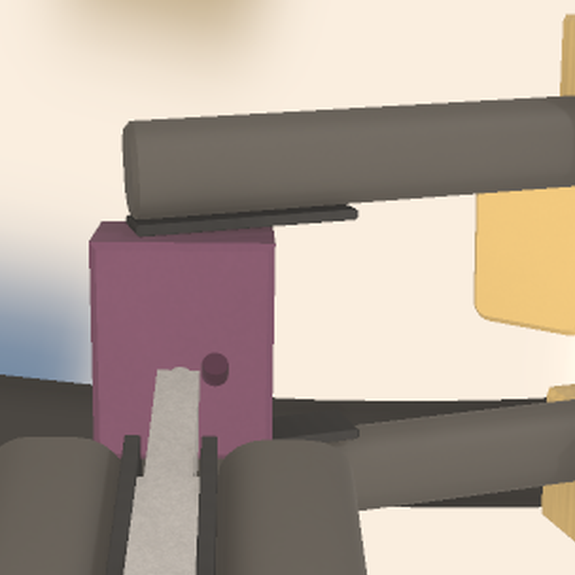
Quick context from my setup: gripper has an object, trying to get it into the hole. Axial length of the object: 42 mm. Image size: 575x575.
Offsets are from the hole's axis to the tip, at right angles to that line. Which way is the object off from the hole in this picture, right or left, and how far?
Left, 4 mm
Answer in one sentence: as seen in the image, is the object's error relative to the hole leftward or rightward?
Its error is leftward.
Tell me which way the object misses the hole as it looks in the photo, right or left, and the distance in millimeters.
Left, 4 millimeters
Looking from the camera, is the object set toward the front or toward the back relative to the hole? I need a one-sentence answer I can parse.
It is set toward the front.
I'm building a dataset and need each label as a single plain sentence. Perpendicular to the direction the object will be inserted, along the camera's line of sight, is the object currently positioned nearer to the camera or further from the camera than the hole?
It is positioned nearer to the camera.
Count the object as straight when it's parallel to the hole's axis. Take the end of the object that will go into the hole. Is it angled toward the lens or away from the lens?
Toward the lens
